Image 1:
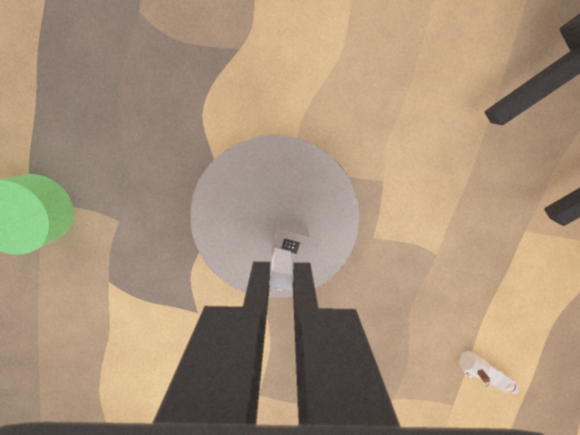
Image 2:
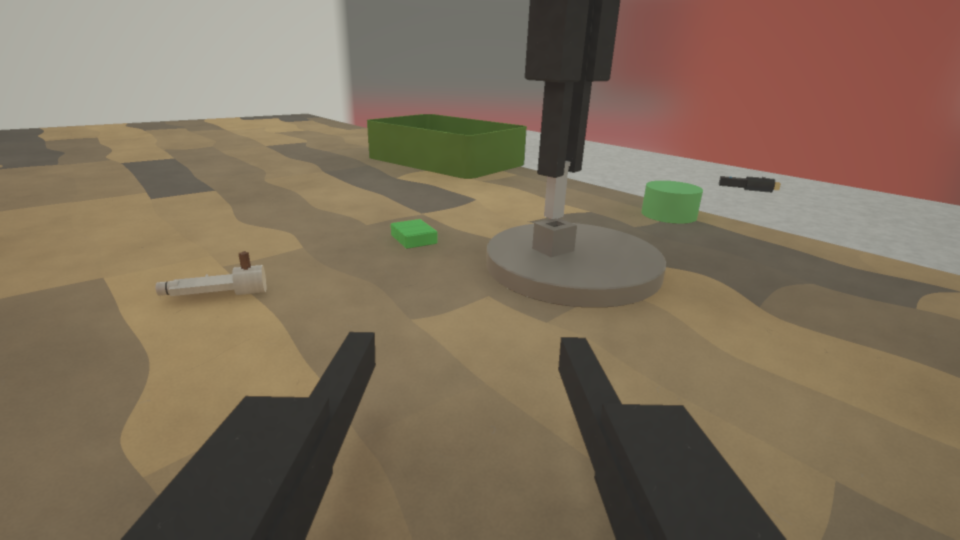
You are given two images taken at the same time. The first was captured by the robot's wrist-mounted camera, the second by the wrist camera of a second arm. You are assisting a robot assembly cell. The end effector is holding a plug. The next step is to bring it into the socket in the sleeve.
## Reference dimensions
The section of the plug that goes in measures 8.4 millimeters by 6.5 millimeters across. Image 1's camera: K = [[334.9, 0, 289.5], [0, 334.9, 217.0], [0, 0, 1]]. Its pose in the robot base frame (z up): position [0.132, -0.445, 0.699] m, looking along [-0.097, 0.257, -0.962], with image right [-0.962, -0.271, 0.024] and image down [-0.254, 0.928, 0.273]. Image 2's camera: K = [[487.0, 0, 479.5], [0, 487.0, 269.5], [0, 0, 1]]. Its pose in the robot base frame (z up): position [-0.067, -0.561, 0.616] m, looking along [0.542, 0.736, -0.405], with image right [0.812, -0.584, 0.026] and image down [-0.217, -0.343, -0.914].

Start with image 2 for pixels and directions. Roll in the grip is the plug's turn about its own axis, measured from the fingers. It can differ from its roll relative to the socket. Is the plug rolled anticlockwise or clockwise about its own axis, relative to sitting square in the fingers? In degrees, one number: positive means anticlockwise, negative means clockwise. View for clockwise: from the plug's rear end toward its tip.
-12
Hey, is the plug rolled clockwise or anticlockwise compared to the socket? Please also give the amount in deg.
Anticlockwise, 2°
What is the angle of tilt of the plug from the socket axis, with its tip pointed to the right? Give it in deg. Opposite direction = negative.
0
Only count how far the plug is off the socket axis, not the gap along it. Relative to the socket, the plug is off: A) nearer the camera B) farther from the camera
B
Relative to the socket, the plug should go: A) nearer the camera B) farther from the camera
A
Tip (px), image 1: (281, 255)
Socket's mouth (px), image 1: (290, 246)
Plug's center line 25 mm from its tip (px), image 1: (281, 276)
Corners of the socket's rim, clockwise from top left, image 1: (284, 238), (300, 242), (296, 254), (280, 250)
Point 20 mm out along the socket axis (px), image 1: (291, 261)
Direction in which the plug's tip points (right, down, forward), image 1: [-0.02, -0.27, 0.96]
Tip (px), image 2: (553, 216)
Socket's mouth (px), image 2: (555, 223)
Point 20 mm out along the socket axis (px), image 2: (559, 186)
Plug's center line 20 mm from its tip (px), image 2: (557, 180)
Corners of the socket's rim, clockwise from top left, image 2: (544, 223), (557, 220), (566, 224), (554, 227)
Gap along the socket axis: 1.8 mm
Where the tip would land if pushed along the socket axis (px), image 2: (553, 220)
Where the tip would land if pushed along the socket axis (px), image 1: (281, 253)
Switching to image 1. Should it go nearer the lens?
Yes
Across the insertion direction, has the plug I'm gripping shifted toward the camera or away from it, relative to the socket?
It has shifted away from the camera.
